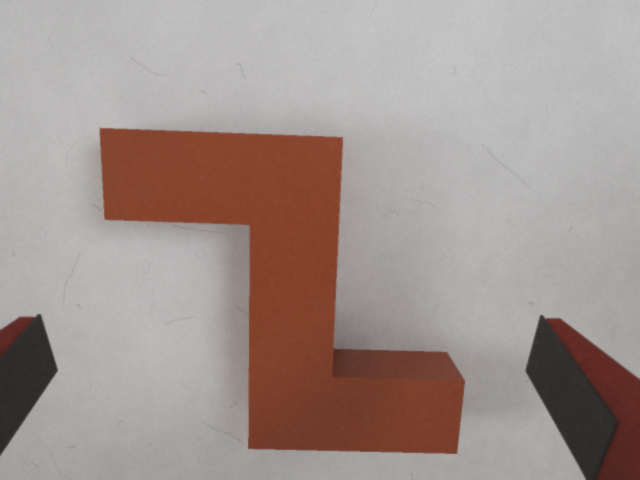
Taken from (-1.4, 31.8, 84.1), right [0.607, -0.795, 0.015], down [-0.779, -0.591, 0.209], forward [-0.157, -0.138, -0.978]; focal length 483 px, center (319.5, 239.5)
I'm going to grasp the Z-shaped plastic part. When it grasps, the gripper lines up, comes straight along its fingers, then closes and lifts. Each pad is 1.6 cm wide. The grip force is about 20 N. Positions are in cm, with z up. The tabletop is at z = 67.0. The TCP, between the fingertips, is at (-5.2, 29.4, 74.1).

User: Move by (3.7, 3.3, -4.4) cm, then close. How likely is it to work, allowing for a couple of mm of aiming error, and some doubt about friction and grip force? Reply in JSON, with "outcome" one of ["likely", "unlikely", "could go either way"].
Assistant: {"outcome": "unlikely"}

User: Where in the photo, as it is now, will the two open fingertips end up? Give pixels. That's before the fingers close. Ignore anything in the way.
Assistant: (97, 119) and (466, 123)

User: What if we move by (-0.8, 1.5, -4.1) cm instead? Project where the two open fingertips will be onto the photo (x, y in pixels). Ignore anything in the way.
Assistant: (66, 277) and (419, 278)

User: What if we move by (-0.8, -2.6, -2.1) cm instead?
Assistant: (159, 385) and (548, 385)
